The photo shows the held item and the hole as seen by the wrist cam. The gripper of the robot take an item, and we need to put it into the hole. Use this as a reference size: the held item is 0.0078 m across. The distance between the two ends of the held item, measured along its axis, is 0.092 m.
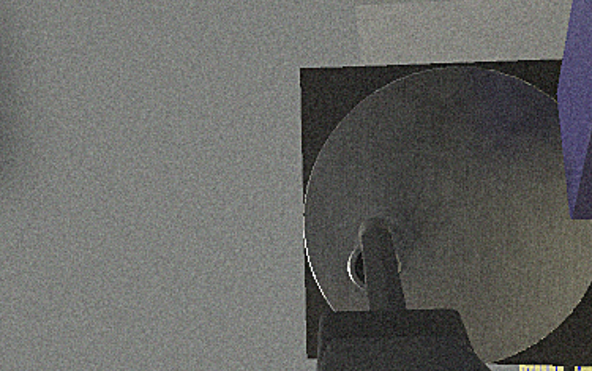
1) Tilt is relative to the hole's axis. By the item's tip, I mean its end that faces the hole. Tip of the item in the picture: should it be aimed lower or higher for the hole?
lower
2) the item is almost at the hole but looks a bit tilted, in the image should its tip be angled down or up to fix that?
its tip should be angled down.
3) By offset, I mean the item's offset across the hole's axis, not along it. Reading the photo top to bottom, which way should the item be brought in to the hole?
Toward the bottom
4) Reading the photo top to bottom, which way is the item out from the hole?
Toward the top
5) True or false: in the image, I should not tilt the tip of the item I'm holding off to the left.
True
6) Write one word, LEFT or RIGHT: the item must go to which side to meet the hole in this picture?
LEFT
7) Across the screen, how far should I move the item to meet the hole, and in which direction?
2.5 mm to the left
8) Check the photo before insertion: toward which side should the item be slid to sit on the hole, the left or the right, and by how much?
The left, 2.5 mm
